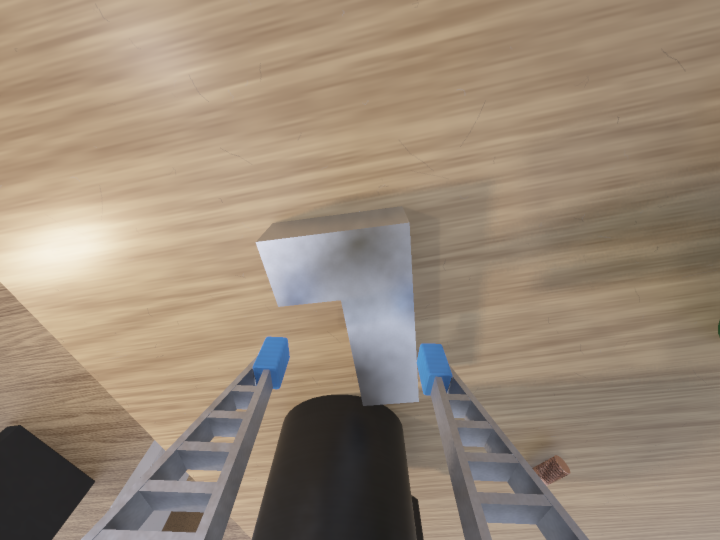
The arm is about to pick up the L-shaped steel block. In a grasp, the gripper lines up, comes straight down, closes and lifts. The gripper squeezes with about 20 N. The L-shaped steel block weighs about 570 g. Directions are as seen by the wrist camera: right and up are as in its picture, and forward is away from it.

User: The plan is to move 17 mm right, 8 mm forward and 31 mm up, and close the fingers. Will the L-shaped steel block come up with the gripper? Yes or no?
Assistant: No
